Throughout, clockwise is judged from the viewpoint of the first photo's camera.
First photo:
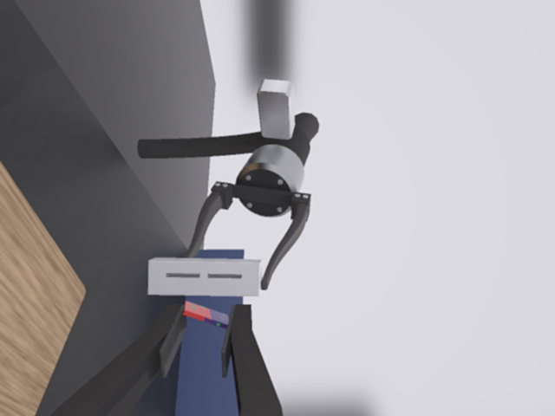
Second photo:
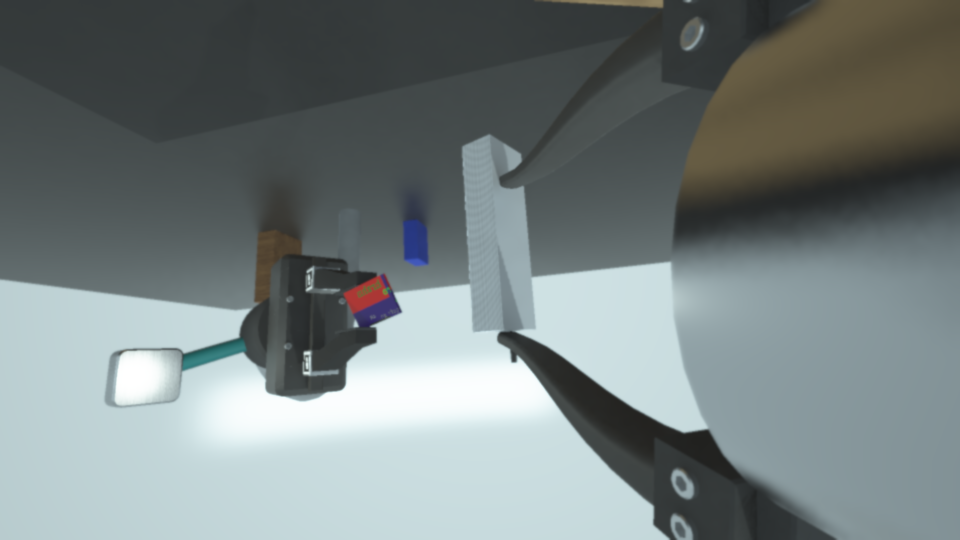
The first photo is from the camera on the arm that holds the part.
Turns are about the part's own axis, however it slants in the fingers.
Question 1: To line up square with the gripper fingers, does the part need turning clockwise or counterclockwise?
counterclockwise
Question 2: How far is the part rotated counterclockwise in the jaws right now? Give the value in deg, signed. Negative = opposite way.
-21
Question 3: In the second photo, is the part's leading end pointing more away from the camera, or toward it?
toward
